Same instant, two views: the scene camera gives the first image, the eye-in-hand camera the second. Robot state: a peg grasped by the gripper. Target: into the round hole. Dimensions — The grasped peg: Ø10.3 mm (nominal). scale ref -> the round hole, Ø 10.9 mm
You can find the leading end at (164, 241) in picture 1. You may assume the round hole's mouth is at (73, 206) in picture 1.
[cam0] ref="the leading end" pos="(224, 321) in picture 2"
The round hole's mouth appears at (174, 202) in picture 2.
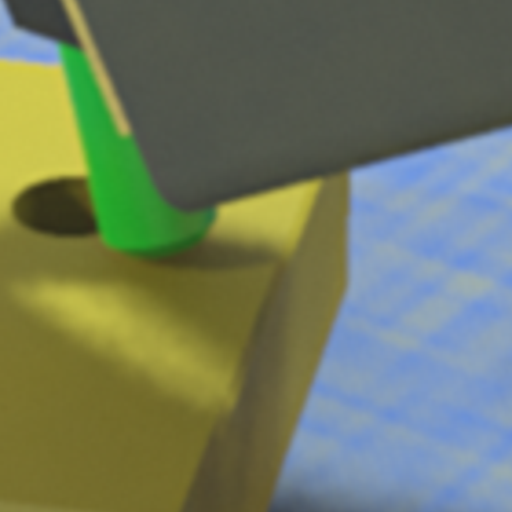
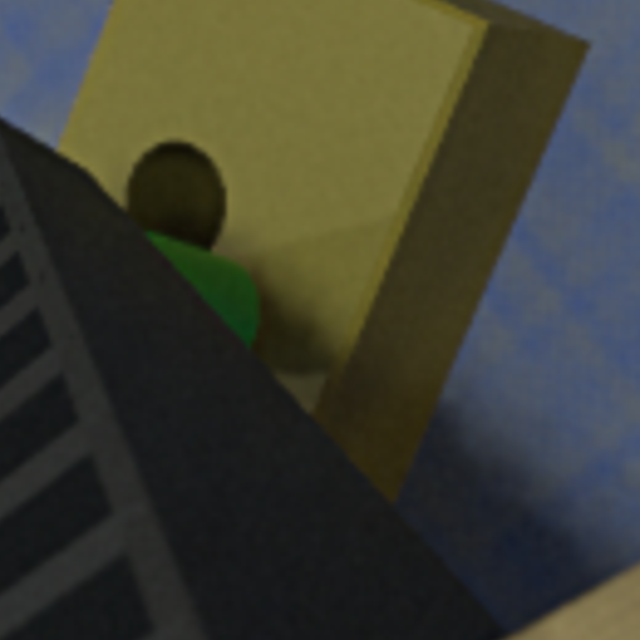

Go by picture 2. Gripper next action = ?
Swing the peg's tail end 13.9 degrees down in the image and 9.0 degrees towards the camera, pivoting on its leading end. Shift the peg 10 mm up in the image and 5 mm away from the camera. Then slide it straight in.
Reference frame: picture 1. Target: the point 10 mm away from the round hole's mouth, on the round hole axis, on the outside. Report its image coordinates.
(72, 106)
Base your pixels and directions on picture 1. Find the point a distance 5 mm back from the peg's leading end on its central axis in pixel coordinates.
(152, 187)
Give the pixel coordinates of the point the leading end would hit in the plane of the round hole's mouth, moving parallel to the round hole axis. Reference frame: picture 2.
(232, 320)
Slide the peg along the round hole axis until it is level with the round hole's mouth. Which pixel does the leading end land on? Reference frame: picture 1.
(164, 253)
